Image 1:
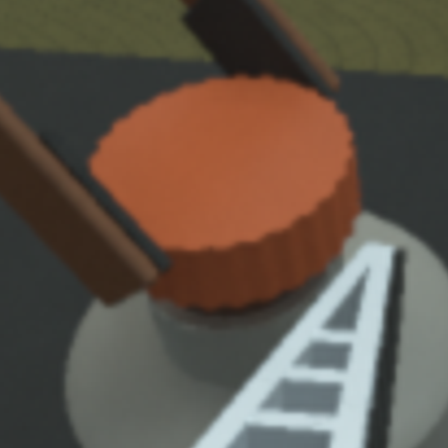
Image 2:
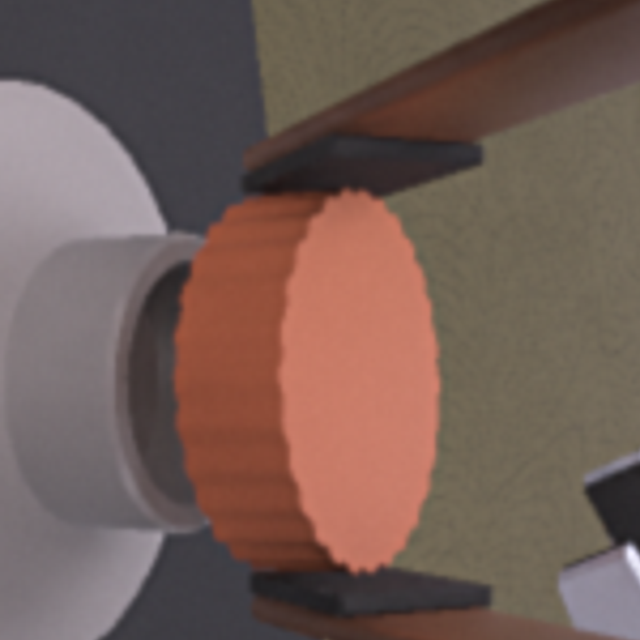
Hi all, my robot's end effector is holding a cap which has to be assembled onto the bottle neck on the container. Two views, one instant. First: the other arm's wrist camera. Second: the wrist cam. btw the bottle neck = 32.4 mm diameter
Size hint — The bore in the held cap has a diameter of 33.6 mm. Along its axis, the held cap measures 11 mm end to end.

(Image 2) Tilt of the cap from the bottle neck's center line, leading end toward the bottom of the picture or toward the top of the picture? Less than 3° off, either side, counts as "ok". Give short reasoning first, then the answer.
Leading end at (271, 383)
10 mm back along its center line: (357, 381)
If it were straight, that would be at (357, 384)
The difference has a component of 3.6 px toward the top of the picture
At about 9.76 px/mm, that's 3.6 / 9.76 = 0.4 mm
Its tail end leans asin(0.4 / 10) = 2° that way, so its leading end points toward the bottom of the picture
Answer: ok

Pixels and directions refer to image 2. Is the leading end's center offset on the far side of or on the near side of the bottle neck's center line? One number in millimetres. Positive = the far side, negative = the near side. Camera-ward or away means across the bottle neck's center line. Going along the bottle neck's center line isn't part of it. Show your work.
Image 2: leading end at (271, 383), bottle neck at (194, 383)
Image 1: leading end at (232, 215), bottle neck at (238, 254)
Let g be the gap along the axis, d the offset away from image 2's camera, and s the offset downward in image 2
s ≈ 0.0 mm
In image 2 it looks 8.1 mm out along the axis: 0.86 g + 0.51 d = 8.1
In image 1 it looks 5.9 mm out along the axis: 0.73 g - 0.49 d - 0.48 s = 5.9
Solving: g = 8.8 mm, d = 1.1 mm
Answer: 1.1

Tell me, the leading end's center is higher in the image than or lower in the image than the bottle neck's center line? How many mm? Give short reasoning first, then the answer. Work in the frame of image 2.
Leading end at (271, 383), bottle neck at (194, 383)
Gap along the axis ≈ 8.8 mm
Pushed straight on, it lands at (199, 383)
Its miss has a component of 0.0 px toward the bottom of the picture
Scale that way ≈ 9.26 px/mm
Offset = 0.0 / 9.26 = 0.0 mm
Answer: 0.0 mm

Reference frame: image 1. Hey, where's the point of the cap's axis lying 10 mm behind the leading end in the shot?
(220, 163)

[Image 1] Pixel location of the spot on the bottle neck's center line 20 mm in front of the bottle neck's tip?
(211, 157)

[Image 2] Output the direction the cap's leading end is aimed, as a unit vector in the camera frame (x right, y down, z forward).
[-0.87, 0.01, 0.49]

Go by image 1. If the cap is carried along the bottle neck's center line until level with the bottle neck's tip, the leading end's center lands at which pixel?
(243, 255)

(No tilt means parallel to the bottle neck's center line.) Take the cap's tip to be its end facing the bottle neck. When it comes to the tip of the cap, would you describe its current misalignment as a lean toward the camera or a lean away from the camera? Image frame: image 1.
Toward

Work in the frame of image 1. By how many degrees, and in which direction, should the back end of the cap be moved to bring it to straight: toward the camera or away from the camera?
2°, toward the camera
